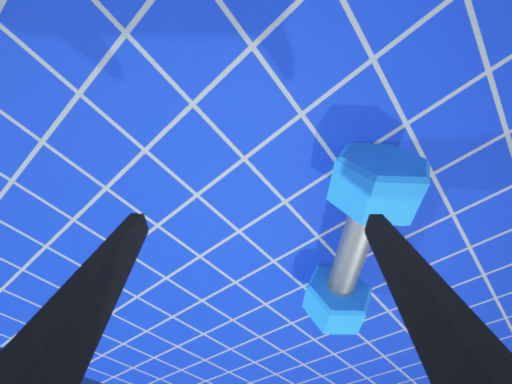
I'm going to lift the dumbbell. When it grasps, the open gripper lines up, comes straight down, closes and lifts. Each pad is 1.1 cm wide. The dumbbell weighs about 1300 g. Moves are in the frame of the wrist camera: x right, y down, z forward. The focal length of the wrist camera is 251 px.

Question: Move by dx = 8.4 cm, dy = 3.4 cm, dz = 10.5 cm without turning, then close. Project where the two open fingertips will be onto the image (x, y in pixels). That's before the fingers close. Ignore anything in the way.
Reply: (294, 246) and (409, 246)

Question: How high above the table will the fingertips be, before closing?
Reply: 2.5 cm

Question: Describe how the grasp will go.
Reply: It's held firmly, and lifts cleanly.

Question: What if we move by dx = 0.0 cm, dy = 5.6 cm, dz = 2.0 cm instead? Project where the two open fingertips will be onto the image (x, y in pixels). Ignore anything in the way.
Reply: (162, 321) and (350, 321)

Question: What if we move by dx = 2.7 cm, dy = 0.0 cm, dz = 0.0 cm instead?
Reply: (206, 221) and (426, 222)

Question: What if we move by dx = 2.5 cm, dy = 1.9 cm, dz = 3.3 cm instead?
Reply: (212, 246) and (383, 247)

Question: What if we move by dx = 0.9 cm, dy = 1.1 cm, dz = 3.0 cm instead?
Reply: (185, 235) and (359, 235)
